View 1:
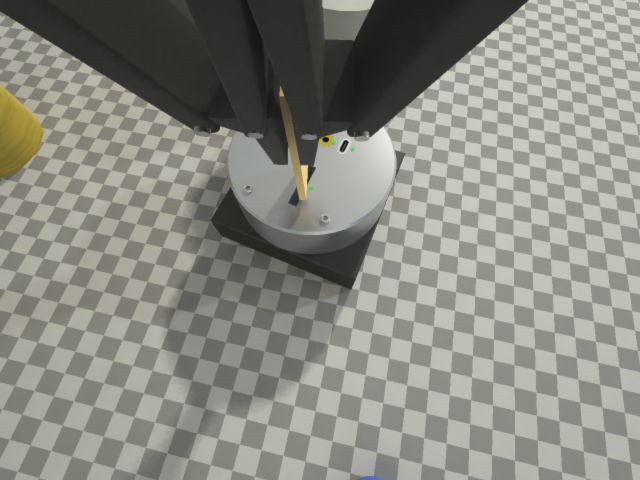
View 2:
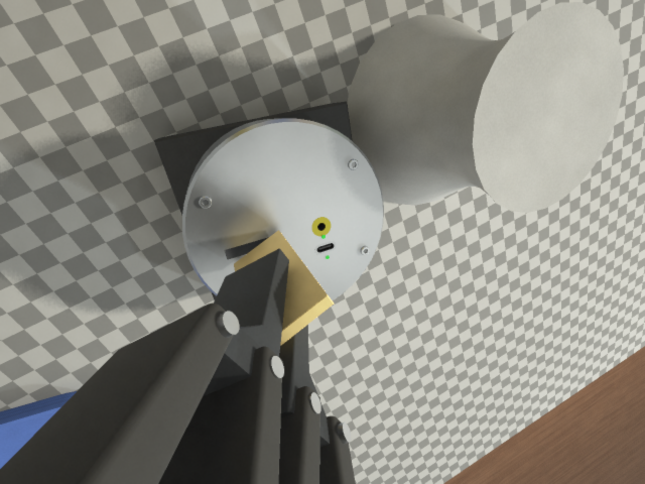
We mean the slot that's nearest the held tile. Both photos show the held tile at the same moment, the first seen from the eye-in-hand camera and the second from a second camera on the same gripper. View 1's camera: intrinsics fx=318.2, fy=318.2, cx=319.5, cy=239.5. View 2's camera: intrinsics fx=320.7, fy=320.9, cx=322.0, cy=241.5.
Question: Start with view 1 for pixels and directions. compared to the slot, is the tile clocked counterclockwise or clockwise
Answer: counterclockwise

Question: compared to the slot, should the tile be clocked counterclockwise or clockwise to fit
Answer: clockwise

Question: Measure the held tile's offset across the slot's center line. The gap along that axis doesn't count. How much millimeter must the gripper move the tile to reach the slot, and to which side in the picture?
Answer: 1.0 mm to the left

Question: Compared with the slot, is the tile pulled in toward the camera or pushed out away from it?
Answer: Pushed out
